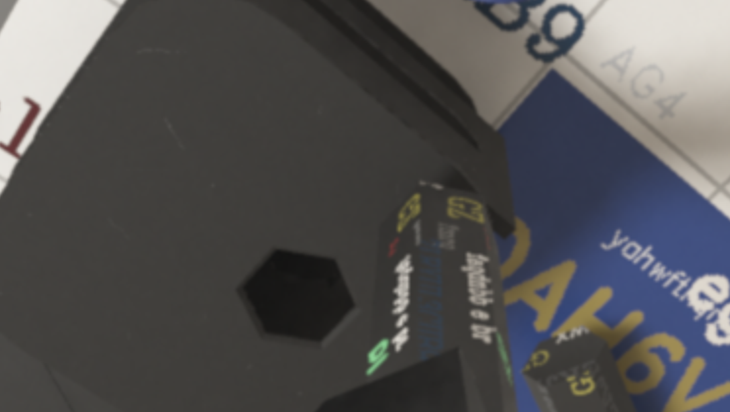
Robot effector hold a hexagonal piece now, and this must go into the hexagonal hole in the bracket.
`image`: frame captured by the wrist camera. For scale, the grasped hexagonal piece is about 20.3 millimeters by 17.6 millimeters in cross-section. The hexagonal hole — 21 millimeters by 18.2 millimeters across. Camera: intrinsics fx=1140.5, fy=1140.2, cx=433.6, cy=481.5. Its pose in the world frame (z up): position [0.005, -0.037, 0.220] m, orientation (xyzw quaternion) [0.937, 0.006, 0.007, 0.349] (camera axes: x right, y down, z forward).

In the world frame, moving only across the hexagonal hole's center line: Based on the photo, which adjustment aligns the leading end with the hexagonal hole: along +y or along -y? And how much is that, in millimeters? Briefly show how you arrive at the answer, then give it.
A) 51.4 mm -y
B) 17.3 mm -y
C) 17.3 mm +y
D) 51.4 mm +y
Move right ≈ -23.6 mm, along [1.00, -0.08, 0.00]
Move farther from the camera ≈ 19.2 mm, along [-0.08, -1.00, 0.00]
y: -23.6 × -0.08 + 19.2 × -1.0 = -17.3 mm
Final answer: B
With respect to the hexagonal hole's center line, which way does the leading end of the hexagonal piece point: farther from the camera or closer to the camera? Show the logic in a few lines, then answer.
If it were straight, the hexagonal piece would be seen about 29° from end-on
It's seen about 24° from end-on
Its back end leans 29 - 24 = 5° closer to the camera, so its leading end points farther from the camera
Final answer: Farther
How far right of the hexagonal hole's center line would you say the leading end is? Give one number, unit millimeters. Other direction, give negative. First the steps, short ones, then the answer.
Leading end at (439, 237), hexagonal hole at (299, 299)
Gap along the axis ≈ 7.7 mm
Pushed straight in, it lands at (438, 215)
Its miss has a component of 133.3 px right
Scale that way ≈ 5.66 px/mm
Offset = 133.3 / 5.66 = 23.6 mm
Final answer: 23.6
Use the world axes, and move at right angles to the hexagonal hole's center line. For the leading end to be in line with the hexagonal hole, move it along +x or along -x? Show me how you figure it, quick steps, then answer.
Move right ≈ -23.6 mm, along [1.00, -0.08, 0.00]
Move farther from the camera ≈ 19.2 mm, along [-0.08, -1.00, 0.00]
x: -23.6 × 1.0 + 19.2 × -0.08 = -25.1 mm
Final answer: -x
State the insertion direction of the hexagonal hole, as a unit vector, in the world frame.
[0.00, 0.00, -1.00]
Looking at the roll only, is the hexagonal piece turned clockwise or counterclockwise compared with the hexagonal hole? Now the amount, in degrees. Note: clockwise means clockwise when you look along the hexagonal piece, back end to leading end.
1° clockwise
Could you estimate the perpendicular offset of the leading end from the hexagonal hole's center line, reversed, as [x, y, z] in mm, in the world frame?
[-25.1, -17.2, 0.0]
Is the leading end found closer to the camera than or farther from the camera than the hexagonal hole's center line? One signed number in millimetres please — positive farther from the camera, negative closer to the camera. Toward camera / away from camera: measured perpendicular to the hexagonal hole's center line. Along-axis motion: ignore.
-19.2
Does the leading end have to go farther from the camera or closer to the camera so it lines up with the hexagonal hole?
Farther
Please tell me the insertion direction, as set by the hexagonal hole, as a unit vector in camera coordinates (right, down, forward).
[-0.01, -0.65, 0.76]
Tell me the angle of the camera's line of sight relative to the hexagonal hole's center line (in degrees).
32
